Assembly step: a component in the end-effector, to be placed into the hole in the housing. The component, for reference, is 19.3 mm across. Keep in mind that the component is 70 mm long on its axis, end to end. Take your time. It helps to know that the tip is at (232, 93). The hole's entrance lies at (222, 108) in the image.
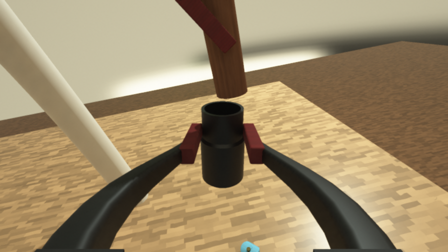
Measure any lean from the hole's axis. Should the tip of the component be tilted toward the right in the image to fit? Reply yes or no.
no
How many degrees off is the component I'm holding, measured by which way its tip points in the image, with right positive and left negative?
11°
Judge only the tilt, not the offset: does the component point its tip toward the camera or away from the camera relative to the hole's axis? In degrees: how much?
1° away
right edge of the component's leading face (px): (247, 90)
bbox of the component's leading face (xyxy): [216, 87, 247, 98]
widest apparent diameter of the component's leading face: 31 px
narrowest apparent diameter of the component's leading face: 10 px
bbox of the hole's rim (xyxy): [204, 102, 240, 115]
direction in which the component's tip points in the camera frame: [0.18, 0.88, 0.44]
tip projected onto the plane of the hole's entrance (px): (231, 105)
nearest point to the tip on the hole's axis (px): (222, 95)
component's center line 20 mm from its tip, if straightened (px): (232, 59)
